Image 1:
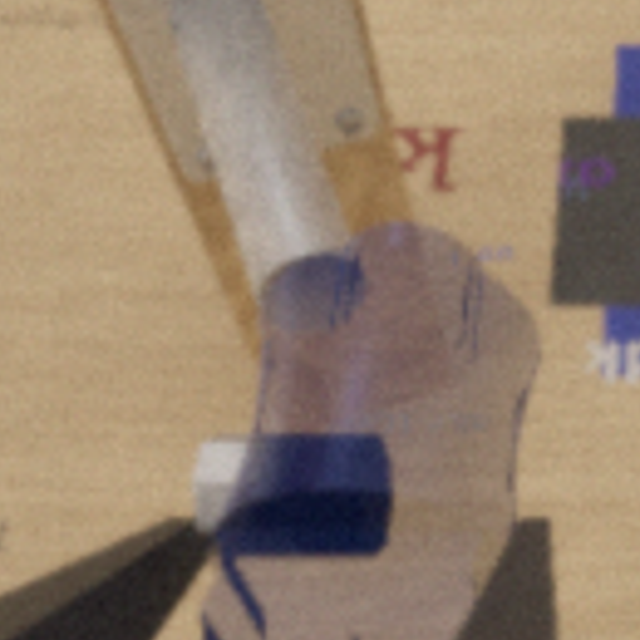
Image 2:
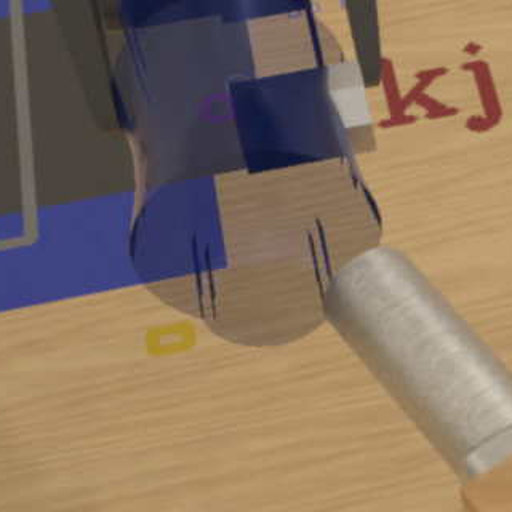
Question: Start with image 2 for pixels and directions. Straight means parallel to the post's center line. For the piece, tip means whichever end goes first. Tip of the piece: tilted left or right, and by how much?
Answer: Left by 21°
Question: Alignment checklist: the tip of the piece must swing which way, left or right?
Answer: right
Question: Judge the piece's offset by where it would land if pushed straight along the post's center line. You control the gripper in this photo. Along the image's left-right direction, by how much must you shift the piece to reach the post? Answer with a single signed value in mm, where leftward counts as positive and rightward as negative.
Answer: -12.1 mm
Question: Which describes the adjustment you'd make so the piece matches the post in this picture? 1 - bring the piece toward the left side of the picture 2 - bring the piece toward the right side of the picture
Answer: 2
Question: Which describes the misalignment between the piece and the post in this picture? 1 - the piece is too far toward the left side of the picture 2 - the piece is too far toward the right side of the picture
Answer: 1
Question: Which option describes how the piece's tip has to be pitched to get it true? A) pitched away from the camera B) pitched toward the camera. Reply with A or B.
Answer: A
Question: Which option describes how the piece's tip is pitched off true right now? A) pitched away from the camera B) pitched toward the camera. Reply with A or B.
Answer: B
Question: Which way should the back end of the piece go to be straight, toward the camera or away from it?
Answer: Toward the camera, by 7°.
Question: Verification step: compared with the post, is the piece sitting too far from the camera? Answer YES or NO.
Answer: NO
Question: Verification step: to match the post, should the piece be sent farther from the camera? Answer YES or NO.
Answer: YES
